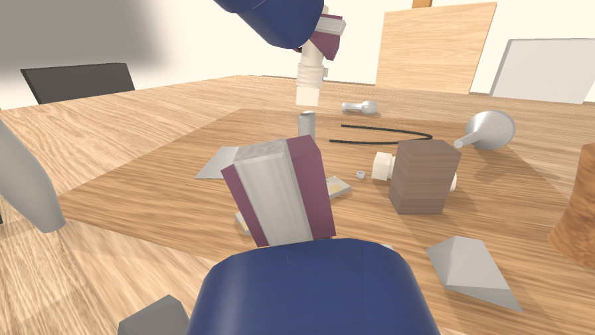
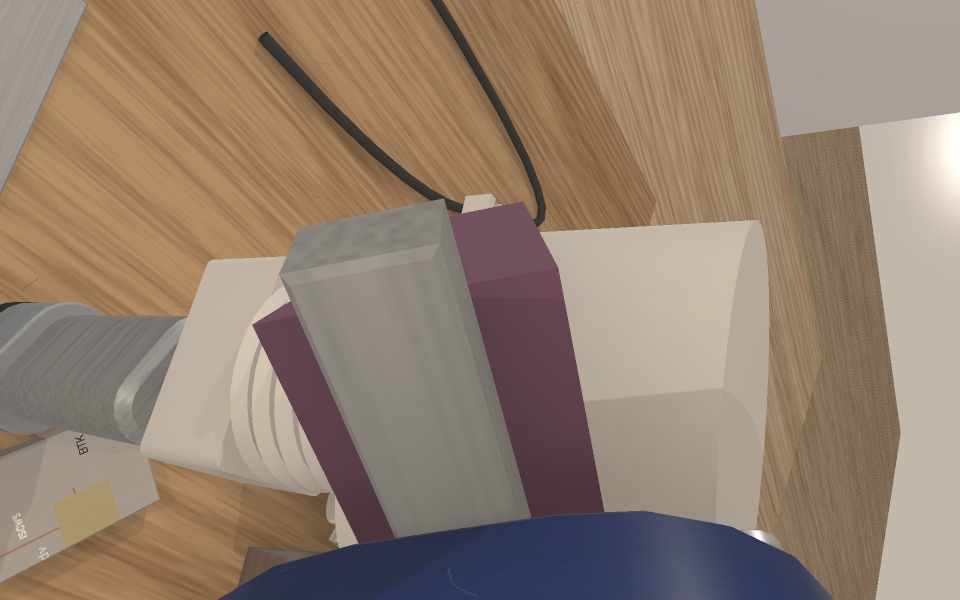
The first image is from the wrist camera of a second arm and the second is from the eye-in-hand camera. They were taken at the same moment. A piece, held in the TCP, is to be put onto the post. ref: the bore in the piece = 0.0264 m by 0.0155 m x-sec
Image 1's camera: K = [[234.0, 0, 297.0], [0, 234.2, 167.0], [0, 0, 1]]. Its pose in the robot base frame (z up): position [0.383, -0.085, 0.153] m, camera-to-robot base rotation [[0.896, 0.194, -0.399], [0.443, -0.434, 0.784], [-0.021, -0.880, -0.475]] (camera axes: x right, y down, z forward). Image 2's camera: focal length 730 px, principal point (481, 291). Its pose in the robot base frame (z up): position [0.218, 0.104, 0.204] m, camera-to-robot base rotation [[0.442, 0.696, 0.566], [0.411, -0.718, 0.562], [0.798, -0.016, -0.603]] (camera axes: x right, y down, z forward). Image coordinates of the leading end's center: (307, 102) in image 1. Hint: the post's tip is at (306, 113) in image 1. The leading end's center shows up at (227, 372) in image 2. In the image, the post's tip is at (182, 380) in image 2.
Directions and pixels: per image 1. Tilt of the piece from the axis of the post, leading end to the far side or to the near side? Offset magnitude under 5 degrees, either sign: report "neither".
neither
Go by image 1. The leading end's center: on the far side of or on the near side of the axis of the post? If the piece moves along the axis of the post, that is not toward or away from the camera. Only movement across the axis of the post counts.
far side
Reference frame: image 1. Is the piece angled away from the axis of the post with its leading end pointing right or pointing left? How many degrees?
5.4 degrees left
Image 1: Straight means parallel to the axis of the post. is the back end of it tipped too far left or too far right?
right
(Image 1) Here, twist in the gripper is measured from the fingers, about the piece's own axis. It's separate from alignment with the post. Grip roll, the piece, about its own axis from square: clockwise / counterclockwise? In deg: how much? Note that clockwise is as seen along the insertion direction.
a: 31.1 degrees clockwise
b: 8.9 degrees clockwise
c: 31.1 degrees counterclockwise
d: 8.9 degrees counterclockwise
c
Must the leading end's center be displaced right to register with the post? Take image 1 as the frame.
no
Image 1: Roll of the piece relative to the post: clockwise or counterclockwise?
counterclockwise
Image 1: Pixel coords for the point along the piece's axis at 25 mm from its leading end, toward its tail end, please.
(309, 77)
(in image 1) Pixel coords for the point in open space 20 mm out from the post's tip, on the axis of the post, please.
(306, 94)
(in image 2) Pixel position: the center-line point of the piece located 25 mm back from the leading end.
(336, 380)
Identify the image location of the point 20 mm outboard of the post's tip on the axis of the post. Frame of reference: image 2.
(250, 387)
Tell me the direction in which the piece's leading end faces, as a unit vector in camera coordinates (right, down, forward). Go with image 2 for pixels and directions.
[-0.85, 0.01, 0.52]
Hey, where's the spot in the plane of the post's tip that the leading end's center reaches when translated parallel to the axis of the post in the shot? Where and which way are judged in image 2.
(191, 369)
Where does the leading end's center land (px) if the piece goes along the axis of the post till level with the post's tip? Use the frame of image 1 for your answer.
(307, 112)
